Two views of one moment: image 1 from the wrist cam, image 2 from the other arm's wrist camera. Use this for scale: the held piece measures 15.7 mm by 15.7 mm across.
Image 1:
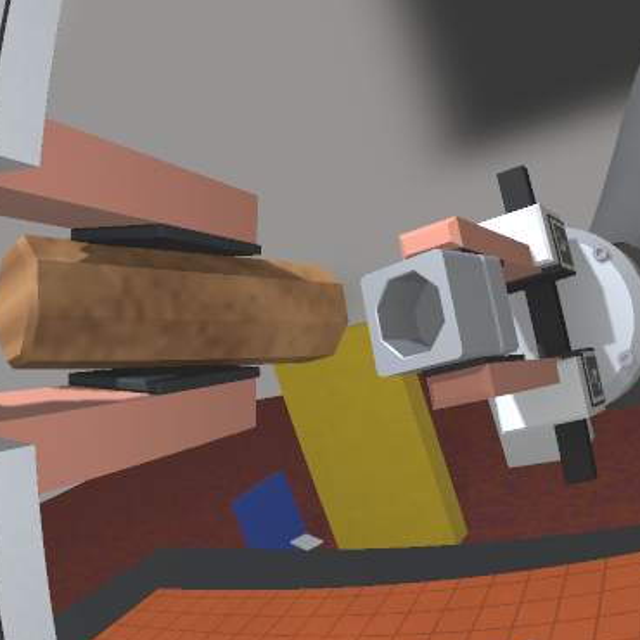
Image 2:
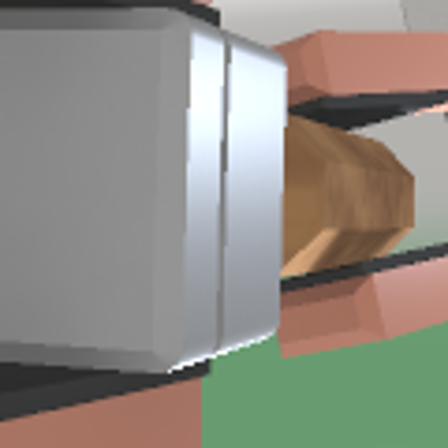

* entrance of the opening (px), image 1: (408, 314)
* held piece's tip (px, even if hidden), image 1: (317, 314)
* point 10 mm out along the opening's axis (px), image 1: (376, 314)
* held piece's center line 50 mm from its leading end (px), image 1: (36, 303)
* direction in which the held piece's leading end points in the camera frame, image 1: [0.62, 0.08, 0.78]
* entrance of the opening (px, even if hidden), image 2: (145, 190)
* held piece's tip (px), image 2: (240, 193)
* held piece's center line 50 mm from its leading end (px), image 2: (351, 200)
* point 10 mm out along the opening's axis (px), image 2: (186, 191)
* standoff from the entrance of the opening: 26 mm
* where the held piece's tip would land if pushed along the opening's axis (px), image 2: (146, 190)
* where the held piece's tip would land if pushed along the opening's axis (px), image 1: (408, 314)
